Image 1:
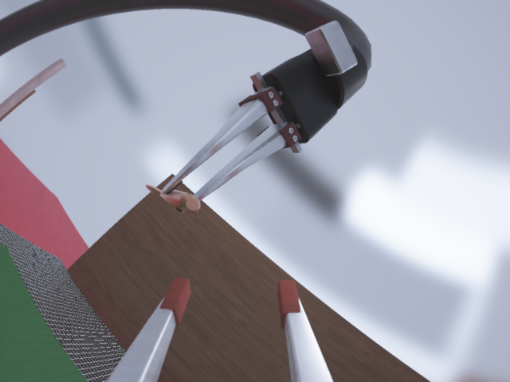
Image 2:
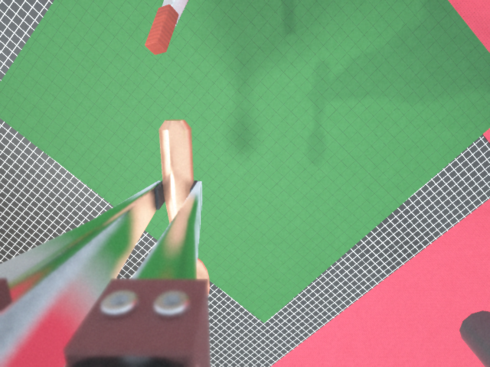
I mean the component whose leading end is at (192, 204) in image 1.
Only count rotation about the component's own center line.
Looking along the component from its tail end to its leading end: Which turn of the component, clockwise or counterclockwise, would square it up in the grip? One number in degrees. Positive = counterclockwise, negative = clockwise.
+18
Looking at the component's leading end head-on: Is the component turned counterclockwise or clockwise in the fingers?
counterclockwise
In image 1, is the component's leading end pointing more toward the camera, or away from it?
toward
